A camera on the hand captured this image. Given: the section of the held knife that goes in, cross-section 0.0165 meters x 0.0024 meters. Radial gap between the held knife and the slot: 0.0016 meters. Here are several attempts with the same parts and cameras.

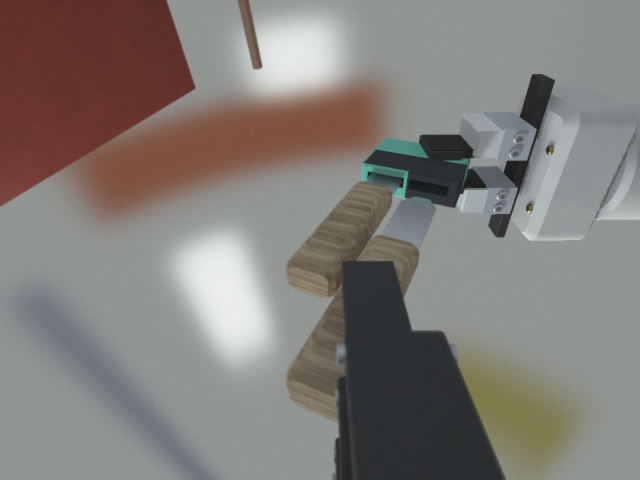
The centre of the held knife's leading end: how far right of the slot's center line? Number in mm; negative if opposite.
0.0
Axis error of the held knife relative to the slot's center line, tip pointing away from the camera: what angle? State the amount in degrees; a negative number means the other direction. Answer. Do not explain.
0
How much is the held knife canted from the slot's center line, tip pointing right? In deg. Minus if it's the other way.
0
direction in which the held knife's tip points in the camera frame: [0.42, -0.52, 0.74]

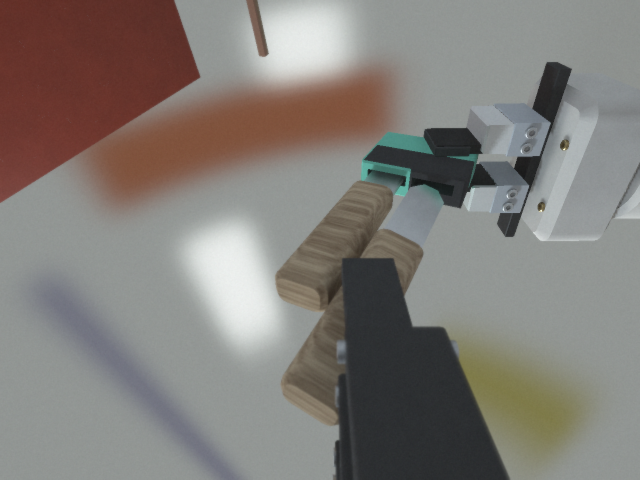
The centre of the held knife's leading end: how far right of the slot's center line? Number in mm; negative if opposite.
-0.1
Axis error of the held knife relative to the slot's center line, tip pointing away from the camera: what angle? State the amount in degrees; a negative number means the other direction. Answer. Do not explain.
-3
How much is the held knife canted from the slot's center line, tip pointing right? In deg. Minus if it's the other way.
1
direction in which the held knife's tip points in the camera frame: [0.46, -0.57, 0.68]

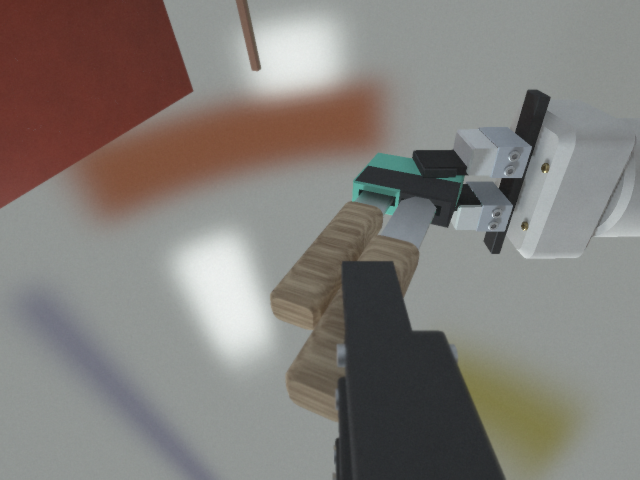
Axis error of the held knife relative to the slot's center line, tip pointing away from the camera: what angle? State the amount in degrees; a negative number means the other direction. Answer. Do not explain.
0
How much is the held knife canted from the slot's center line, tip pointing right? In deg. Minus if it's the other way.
0
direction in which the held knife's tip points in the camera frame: [0.42, -0.52, 0.74]

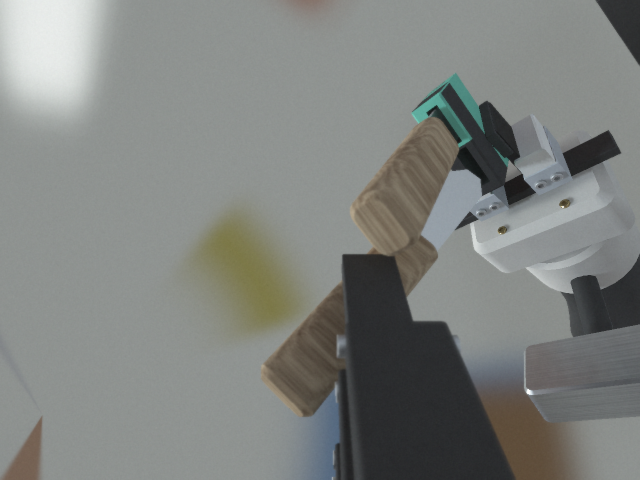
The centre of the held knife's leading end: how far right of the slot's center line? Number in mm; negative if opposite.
1.3
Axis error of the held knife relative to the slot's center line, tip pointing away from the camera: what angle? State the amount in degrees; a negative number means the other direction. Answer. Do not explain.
-15
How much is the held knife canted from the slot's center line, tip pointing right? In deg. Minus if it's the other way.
14
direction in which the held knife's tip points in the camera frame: [0.64, -0.61, 0.47]

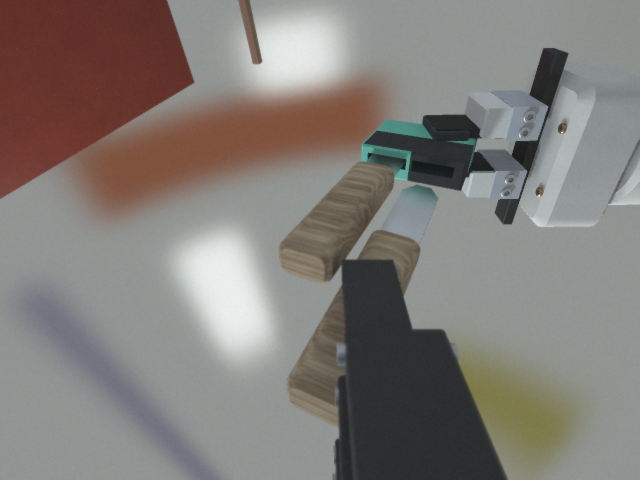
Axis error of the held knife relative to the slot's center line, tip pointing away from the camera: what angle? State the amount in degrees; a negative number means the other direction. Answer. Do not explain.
-4
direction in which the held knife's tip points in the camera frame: [0.42, -0.58, 0.70]

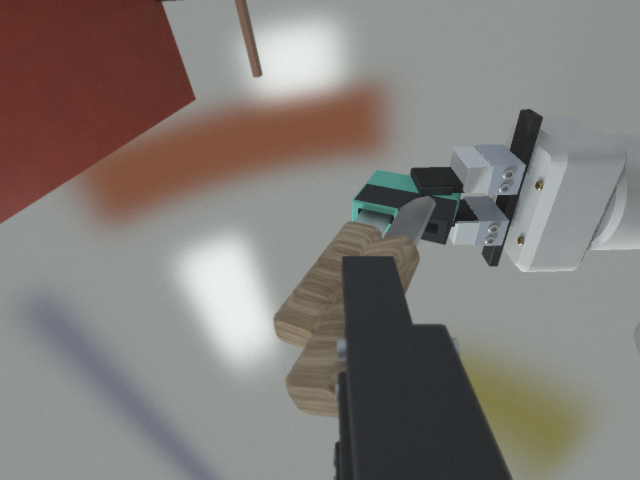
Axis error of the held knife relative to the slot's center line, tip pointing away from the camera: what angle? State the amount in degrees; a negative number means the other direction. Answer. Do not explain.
0
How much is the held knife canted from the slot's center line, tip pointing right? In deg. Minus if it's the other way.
0
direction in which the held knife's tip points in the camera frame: [0.42, -0.52, 0.74]

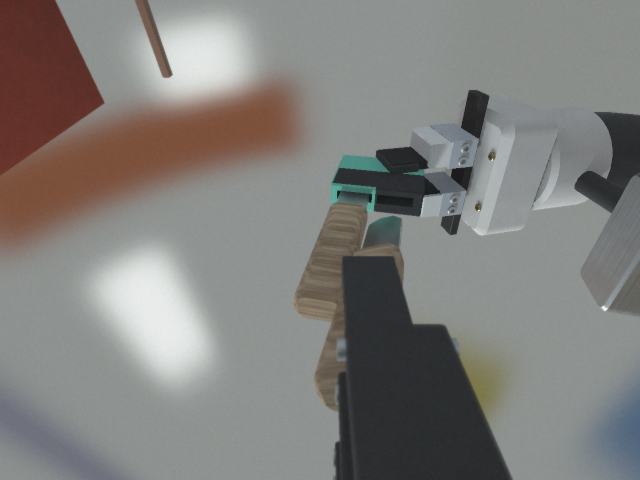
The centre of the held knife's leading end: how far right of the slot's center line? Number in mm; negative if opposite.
-2.9
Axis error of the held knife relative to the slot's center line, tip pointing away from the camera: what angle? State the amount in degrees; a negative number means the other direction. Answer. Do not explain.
10
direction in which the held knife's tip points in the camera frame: [0.22, -0.41, 0.88]

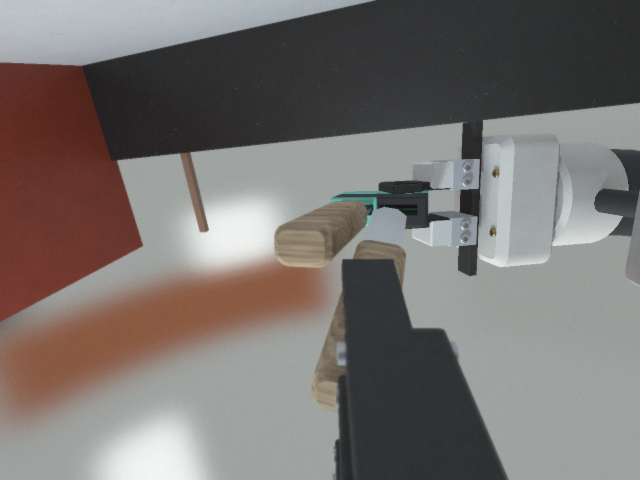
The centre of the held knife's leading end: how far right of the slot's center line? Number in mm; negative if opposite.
-3.0
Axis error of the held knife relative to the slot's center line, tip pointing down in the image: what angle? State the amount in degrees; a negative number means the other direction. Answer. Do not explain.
-16
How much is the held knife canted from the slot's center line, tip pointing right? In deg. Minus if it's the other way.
-1
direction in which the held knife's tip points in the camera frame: [0.24, -0.47, 0.85]
